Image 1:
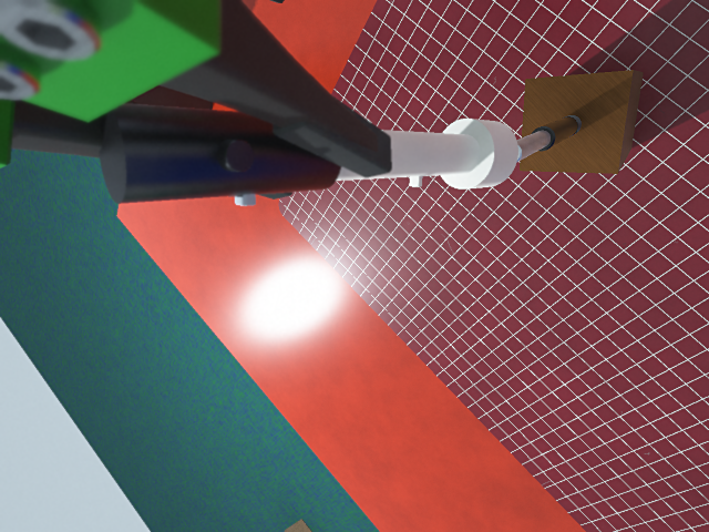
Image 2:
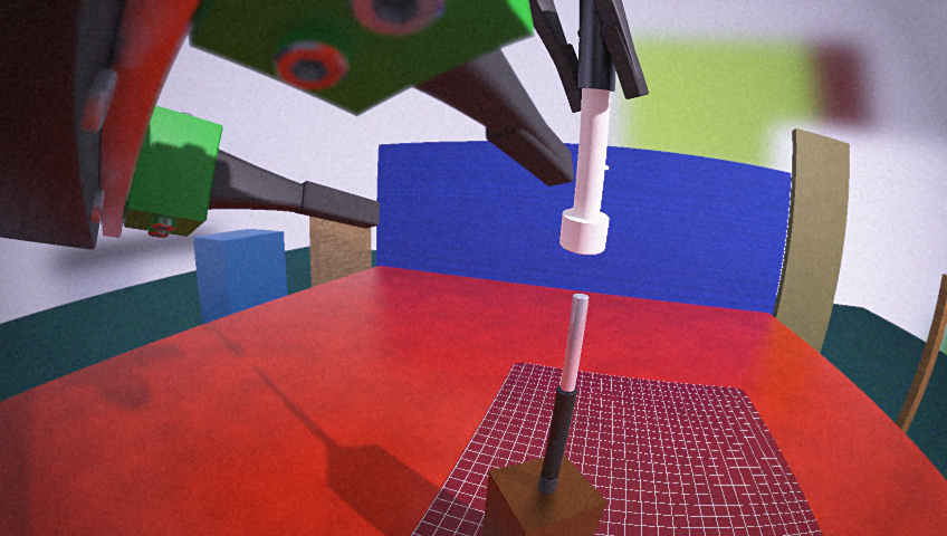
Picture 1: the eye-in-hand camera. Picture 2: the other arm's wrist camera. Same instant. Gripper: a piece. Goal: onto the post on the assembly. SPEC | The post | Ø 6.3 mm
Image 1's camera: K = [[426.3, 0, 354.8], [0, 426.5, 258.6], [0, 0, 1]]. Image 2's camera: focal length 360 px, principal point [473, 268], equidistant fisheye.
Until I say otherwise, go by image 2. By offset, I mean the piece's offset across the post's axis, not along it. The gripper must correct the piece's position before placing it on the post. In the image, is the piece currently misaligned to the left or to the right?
To the left
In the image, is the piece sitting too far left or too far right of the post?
Left
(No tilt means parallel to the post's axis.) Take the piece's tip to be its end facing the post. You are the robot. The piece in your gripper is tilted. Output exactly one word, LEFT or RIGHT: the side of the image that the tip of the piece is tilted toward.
LEFT
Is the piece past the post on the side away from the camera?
No
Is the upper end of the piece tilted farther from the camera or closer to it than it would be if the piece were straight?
closer
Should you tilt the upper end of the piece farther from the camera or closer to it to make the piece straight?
farther
